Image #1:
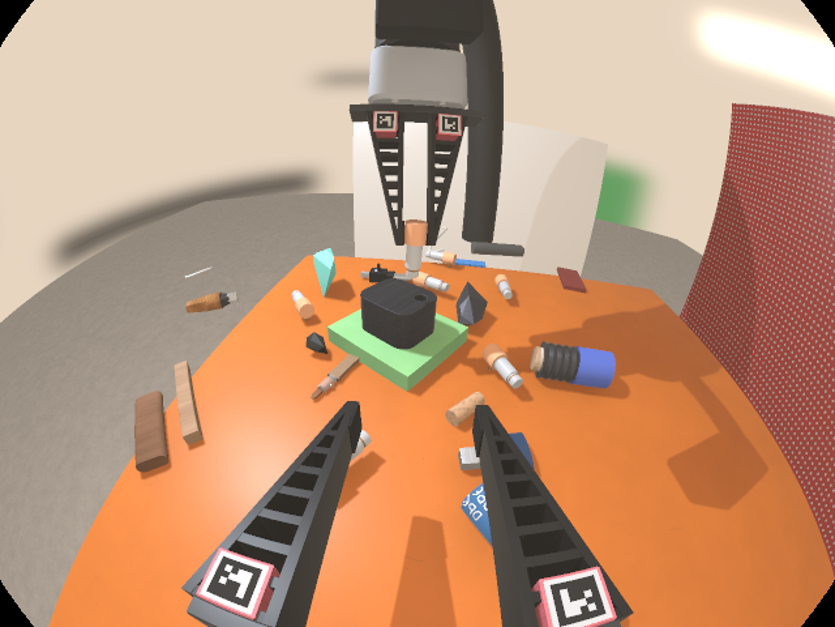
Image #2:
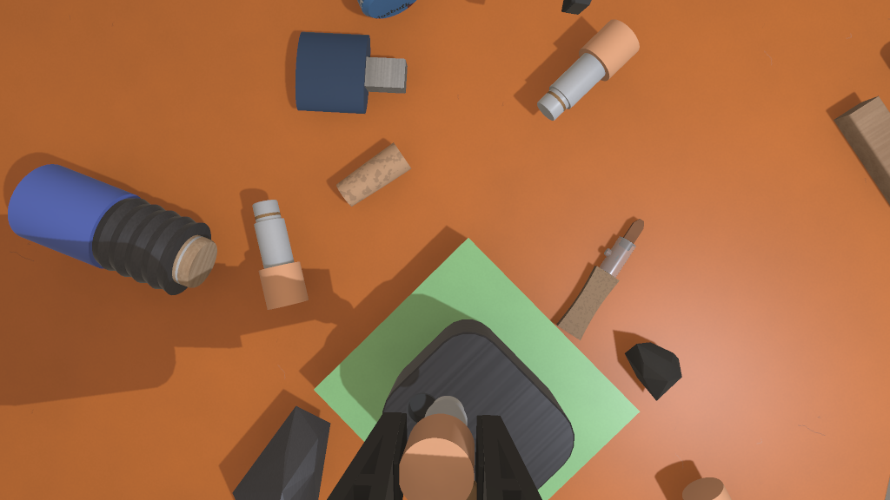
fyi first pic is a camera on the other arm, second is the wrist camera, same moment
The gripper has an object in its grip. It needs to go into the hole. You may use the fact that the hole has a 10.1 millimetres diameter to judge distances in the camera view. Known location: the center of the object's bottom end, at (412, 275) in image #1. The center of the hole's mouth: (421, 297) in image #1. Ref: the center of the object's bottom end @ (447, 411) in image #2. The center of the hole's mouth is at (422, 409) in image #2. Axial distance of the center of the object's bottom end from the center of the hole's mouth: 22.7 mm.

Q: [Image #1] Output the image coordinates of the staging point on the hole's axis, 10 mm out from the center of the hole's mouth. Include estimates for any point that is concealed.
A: (421, 286)
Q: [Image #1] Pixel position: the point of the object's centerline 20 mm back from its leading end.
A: (414, 251)
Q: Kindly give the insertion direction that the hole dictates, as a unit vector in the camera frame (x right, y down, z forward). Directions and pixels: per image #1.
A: [-0.05, 0.85, 0.52]
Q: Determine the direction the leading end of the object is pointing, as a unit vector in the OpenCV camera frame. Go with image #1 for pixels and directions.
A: [-0.08, 0.86, 0.50]
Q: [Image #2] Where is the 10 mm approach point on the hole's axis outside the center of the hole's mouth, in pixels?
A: (420, 418)
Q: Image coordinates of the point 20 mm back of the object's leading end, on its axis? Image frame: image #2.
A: (442, 437)
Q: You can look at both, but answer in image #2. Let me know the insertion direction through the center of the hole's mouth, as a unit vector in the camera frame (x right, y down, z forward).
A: [0.03, 0.00, 1.00]
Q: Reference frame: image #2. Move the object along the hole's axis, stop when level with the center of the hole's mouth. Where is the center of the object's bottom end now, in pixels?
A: (449, 391)
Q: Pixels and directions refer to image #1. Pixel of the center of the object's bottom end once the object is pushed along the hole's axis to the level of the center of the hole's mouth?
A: (411, 301)
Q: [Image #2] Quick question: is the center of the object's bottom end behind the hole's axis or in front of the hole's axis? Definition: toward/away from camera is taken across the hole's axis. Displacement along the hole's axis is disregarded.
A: in front
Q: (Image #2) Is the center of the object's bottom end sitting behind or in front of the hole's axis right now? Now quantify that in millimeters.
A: in front, 7.5 mm
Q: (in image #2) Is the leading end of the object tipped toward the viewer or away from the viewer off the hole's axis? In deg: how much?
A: toward, 2 degrees
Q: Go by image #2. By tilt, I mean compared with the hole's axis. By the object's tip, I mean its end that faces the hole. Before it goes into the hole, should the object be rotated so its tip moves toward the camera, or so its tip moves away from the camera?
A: It should be rotated so its tip moves away from the camera.
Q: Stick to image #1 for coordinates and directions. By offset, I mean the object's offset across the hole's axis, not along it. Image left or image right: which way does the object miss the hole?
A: Image left
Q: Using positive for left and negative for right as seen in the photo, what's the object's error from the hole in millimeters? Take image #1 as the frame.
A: +7.9 mm
